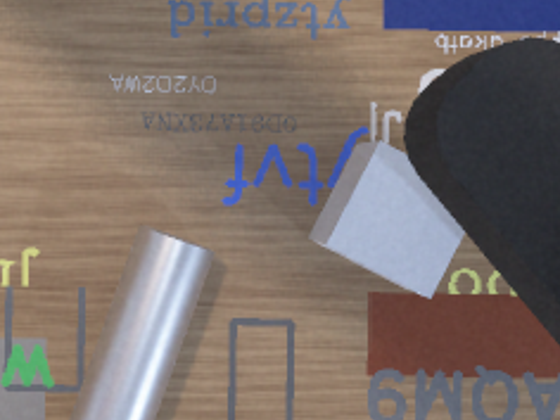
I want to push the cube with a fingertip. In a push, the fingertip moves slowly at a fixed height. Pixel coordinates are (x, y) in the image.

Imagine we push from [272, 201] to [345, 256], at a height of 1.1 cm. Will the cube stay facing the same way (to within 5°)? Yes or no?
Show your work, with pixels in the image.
In the image, it goes mostly right.
The center of mass is at [391, 217]. Projected to the push's height, it's at [385, 216].
The push's line passes below the center of mass.
Pushing right, below the center of mass, turns it counterclockwise.
Answer: No
